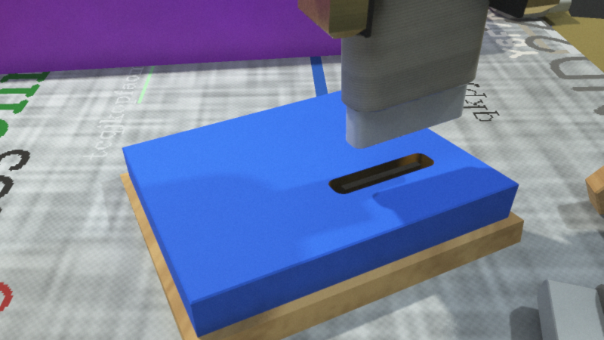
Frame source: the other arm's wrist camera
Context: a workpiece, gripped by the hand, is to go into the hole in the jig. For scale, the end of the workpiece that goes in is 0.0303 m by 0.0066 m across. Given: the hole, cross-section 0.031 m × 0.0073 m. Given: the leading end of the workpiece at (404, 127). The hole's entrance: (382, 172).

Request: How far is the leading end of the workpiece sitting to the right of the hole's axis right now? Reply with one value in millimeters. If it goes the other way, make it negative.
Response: 4

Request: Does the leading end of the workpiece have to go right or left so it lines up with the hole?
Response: left

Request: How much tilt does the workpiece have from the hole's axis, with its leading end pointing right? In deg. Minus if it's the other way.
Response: 2

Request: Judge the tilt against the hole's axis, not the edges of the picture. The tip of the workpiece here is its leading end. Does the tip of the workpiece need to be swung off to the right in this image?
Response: No.

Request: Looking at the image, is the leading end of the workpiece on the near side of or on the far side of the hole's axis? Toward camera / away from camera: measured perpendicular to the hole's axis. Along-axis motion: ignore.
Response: near side

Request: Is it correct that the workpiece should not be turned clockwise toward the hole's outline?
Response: Yes

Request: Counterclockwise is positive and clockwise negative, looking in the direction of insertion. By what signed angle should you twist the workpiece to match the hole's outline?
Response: +2°

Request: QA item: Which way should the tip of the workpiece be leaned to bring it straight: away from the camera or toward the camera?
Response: The tip should be leaned 2° toward the camera.

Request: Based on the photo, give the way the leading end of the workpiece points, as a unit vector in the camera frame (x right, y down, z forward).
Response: [0.12, 0.78, 0.62]

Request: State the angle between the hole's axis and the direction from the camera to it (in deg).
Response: 57

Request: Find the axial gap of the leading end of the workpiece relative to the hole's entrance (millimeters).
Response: 15

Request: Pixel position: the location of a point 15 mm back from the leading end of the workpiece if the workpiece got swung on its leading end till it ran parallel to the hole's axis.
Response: (413, 67)

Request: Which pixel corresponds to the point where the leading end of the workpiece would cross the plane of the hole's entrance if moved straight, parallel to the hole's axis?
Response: (397, 178)
